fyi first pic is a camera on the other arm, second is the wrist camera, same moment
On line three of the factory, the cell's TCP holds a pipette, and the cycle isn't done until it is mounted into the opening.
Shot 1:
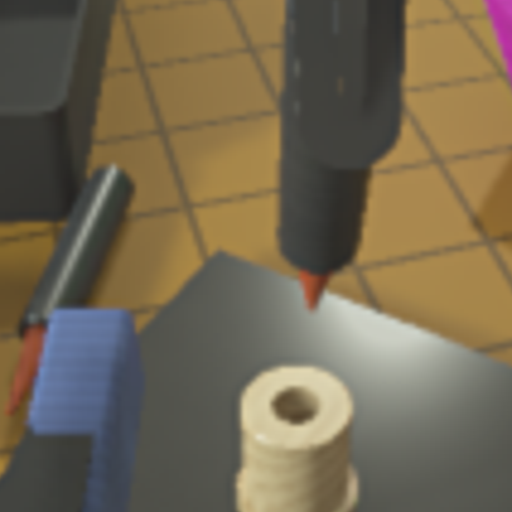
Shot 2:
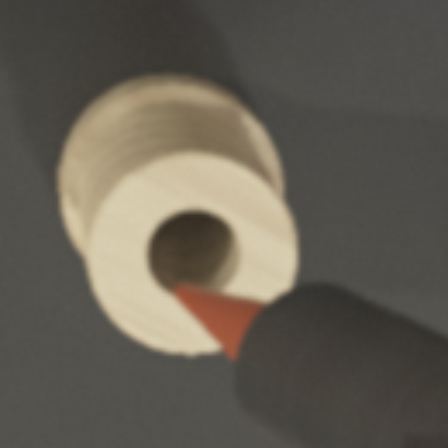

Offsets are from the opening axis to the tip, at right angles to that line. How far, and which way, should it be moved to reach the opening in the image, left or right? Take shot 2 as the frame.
2.5 mm right
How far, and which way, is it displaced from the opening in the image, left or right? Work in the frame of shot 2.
2.5 mm left
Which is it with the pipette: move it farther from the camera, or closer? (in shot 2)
Move it farther from the camera, 4.2 mm.
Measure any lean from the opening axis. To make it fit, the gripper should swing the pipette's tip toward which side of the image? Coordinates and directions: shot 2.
Right
